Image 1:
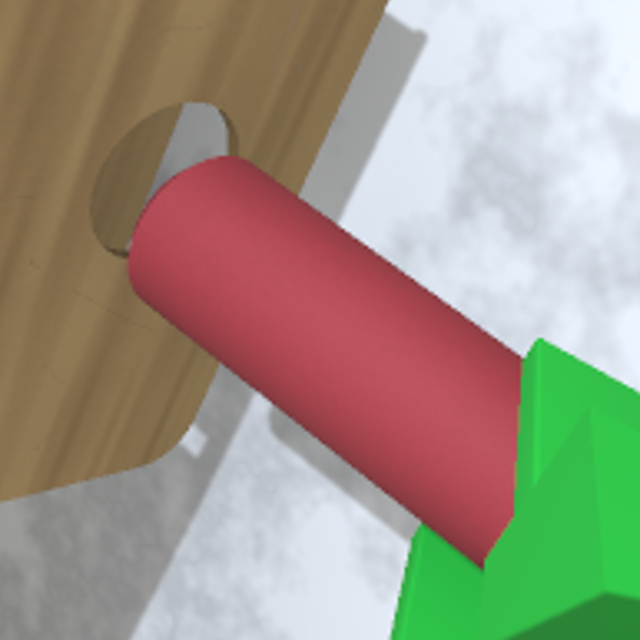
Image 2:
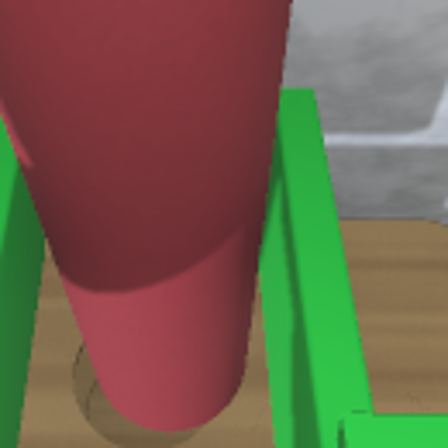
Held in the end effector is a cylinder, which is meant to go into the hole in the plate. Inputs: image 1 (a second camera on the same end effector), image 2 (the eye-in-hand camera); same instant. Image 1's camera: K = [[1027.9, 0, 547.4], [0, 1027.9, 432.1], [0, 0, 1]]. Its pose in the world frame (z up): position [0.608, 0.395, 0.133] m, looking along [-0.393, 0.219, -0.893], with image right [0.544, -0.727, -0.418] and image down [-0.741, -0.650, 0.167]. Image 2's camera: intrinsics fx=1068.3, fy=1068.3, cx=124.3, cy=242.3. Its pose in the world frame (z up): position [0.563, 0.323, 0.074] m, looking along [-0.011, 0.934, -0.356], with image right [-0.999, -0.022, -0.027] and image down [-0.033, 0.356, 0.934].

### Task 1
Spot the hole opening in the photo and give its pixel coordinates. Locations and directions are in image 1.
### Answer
[168, 183]

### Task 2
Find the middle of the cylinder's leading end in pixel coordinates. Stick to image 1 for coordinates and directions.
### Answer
[189, 225]

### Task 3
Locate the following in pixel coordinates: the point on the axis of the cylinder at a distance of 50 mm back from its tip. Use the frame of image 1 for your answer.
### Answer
[508, 466]

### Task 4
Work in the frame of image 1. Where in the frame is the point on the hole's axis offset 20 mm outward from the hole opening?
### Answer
[285, 278]

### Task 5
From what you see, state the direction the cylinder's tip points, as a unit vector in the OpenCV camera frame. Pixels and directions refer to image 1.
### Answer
[-0.78, -0.58, 0.24]

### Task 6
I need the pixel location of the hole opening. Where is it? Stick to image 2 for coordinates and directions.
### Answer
[147, 376]

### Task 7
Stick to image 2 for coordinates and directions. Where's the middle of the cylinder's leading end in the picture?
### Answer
[170, 360]

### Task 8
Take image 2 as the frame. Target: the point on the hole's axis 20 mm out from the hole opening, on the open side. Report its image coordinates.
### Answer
[143, 338]

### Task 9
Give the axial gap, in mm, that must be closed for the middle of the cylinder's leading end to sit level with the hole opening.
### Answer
4 mm

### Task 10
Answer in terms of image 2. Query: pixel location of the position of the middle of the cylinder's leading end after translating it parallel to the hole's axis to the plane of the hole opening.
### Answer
[170, 367]

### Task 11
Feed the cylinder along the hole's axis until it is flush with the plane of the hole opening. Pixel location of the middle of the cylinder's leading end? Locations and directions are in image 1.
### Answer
[168, 208]

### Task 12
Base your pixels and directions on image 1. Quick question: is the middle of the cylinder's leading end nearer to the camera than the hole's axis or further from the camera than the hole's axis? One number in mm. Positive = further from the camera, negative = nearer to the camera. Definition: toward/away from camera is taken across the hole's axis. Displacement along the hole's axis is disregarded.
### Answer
+3

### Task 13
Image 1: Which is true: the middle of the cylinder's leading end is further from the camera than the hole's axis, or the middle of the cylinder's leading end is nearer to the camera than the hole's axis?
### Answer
Further

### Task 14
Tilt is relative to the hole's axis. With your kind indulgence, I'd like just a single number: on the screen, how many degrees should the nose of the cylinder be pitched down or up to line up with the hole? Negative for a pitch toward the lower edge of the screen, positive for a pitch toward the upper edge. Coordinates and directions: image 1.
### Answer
+2°

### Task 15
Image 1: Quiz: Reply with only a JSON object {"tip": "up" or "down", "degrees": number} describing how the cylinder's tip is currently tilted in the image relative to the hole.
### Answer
{"tip": "down", "degrees": 2}
